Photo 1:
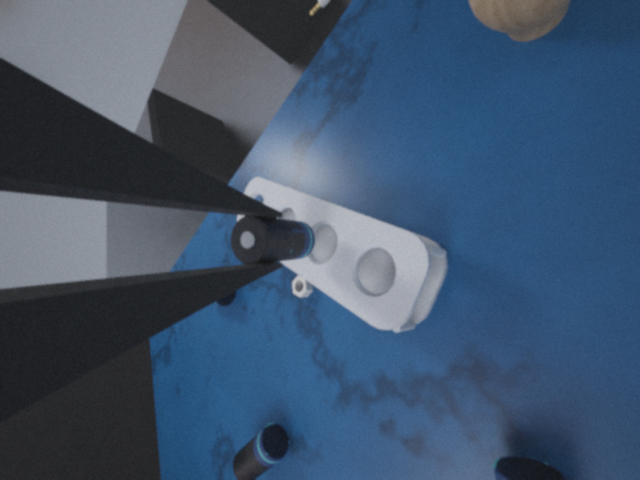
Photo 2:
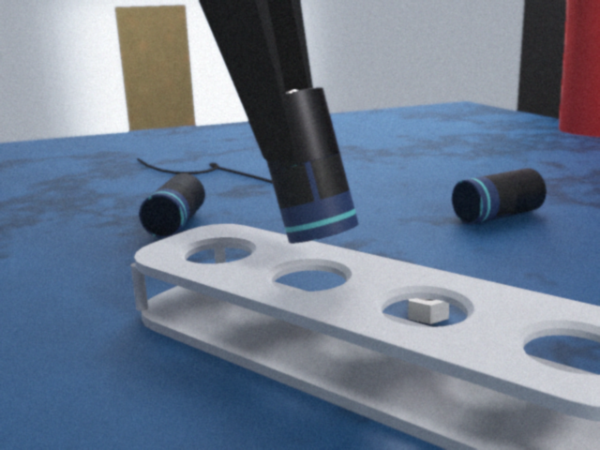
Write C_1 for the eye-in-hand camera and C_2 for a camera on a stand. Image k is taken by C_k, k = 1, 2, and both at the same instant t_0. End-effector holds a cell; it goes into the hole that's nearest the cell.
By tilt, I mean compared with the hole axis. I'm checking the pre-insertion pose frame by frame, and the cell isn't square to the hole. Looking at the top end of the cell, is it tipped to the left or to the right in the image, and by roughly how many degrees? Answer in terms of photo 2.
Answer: To the left, about 13°
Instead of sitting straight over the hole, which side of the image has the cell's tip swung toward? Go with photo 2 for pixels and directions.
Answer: Right
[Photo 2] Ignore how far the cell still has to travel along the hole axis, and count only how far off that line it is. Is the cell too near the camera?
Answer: Yes
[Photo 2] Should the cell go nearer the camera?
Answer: No
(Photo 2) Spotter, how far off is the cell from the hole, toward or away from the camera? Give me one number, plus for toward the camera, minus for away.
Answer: +1.6 mm
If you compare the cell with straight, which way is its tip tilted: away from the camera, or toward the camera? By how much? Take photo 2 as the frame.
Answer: Toward the camera, 12 degrees
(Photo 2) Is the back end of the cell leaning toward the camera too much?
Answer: No
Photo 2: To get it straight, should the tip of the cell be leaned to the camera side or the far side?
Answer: Lean it 12° to the far side.
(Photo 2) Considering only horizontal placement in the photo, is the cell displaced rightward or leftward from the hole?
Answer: It's displaced rightward.
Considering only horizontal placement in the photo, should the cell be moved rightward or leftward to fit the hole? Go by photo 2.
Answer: It should be moved leftward.
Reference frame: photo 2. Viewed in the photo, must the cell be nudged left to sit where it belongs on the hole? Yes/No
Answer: Yes
